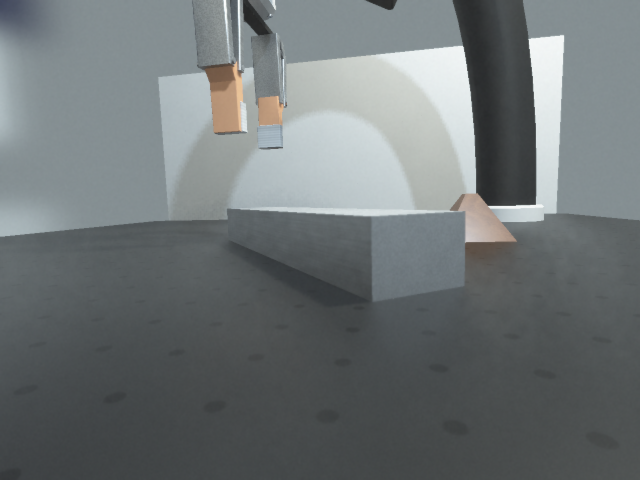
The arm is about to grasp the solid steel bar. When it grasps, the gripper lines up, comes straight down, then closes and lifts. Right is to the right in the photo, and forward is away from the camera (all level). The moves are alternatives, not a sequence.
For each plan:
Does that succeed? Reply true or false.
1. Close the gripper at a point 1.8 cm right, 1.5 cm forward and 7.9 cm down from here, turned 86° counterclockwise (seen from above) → false
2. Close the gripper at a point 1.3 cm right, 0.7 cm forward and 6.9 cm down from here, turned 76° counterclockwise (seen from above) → false
